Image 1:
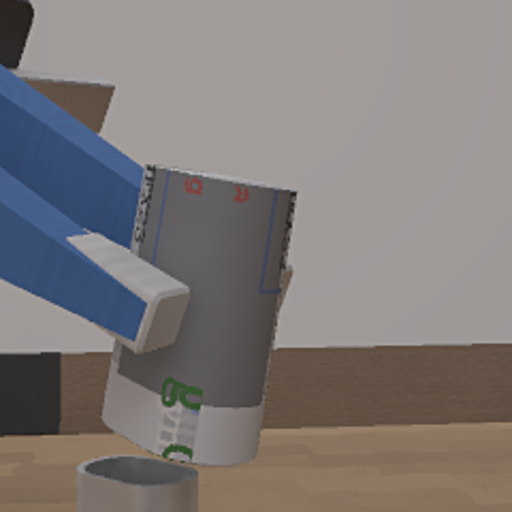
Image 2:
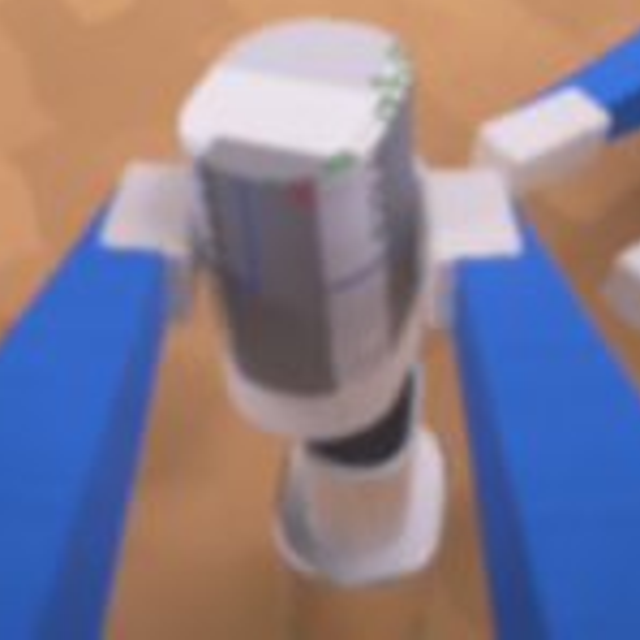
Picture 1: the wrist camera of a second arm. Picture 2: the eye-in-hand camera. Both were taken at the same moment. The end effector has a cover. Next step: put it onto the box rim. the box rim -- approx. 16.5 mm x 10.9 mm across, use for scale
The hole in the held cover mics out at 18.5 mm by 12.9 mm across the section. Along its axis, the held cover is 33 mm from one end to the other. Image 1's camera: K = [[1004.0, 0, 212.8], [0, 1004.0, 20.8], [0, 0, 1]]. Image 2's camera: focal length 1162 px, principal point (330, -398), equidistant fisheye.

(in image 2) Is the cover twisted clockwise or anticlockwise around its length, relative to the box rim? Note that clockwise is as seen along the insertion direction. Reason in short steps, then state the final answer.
Across its bottom, its midline runs from (248, 336) to (408, 371)
Matched to the box rim, that would run from (243, 347) to (411, 359)
So it's rolled about 11° clockwise
Final answer: Clockwise
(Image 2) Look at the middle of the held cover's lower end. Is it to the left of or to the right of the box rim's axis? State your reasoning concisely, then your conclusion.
Bottom at (326, 354), box rim at (362, 405)
Gap along the axis ≈ 3.8 mm
Pushed straight on, it lands at (327, 372)
Its miss has a component of 35.2 px to the left
Scale that way ≈ 10.27 px/mm
Offset = 35.2 / 10.27 = 3.4 mm
Final answer: Left
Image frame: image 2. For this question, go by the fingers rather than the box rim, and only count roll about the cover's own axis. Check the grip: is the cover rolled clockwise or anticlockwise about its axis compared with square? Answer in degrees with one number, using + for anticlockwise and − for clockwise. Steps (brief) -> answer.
Across its bottom, its midline runs from (248, 336) to (408, 371)
Square in the fingers, that would run from (241, 356) to (411, 350)
So it's rolled about 20° clockwise
Final answer: -20
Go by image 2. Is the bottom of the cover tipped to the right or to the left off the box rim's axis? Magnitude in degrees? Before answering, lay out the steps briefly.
Bottom at (326, 354)
30 mm back along its center line: (301, 124)
If it were straight, that would be at (319, 166)
The difference has a component of 19.1 px to the left
At about 12.41 px/mm, that's 19.1 / 12.41 = 1.5 mm
Its tail end leans asin(1.5 / 30) = 3° that way, so its bottom points to the right
Final answer: 3° right
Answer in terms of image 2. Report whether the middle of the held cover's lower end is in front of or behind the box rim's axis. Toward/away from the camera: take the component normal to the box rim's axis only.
Behind
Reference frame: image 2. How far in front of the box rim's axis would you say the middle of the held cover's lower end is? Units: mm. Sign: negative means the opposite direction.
-3.9
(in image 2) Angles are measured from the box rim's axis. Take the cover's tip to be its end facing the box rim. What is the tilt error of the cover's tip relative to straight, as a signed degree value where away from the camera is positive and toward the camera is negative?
-10°
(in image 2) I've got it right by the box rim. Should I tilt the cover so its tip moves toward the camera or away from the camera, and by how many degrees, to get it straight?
Tip away from the camera, 10°
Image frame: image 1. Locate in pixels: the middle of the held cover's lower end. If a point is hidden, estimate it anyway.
(177, 436)
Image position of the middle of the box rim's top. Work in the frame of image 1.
(137, 470)
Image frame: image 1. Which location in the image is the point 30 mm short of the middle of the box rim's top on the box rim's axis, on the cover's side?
(137, 228)
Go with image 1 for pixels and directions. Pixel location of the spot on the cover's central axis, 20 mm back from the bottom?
(203, 278)
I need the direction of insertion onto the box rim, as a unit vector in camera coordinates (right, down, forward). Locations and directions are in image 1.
[0.01, 0.99, -0.17]
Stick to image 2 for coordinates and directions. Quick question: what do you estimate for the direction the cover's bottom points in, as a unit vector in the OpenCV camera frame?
[0.07, 0.97, 0.22]
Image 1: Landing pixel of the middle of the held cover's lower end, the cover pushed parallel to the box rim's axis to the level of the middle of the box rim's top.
(177, 467)
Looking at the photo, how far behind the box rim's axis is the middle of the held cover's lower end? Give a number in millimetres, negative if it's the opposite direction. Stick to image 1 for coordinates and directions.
0.6
